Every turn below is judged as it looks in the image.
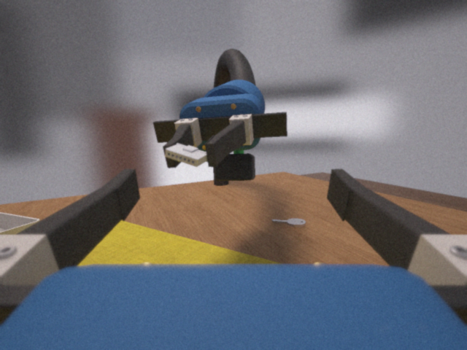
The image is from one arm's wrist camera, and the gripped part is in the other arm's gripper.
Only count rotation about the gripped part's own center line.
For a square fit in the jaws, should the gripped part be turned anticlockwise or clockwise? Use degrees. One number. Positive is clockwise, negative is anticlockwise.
-17
